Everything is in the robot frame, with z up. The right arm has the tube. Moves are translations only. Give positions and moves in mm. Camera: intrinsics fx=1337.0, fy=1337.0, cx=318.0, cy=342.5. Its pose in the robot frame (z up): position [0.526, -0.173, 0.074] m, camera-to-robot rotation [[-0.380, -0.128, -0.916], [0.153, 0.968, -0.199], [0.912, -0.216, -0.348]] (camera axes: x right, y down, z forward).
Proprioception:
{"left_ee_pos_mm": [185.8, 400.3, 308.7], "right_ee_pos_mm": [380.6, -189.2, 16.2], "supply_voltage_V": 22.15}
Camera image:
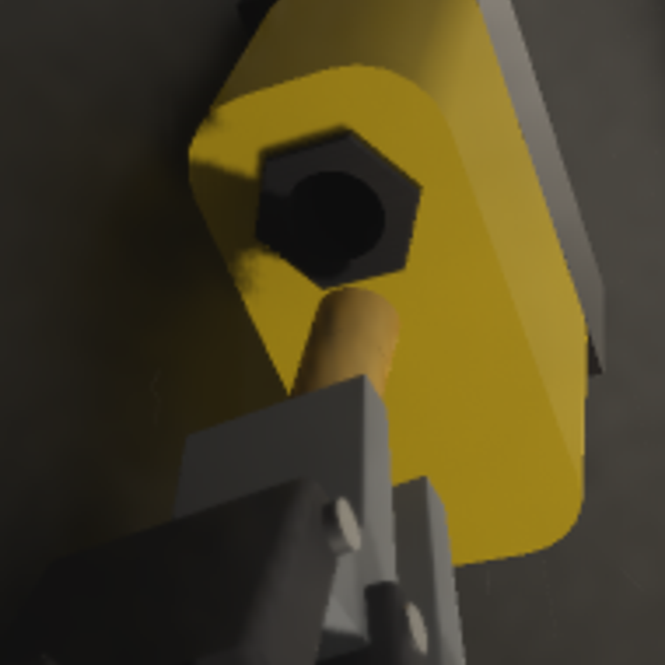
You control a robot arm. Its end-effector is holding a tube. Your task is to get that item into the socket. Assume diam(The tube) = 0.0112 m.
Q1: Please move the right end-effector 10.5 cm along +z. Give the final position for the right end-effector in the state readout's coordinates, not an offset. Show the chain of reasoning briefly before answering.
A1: Now at [380.6, -189.2, 16.2]
Move by [0.0, 0.0, 105.0]
x: 380.6 + 0.0 = 380.6
y: -189.2 + 0.0 = -189.2
z: 16.2 + 105.0 = 121.2
Answer: [380.6, -189.2, 121.2]
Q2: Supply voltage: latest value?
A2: 22.15 V
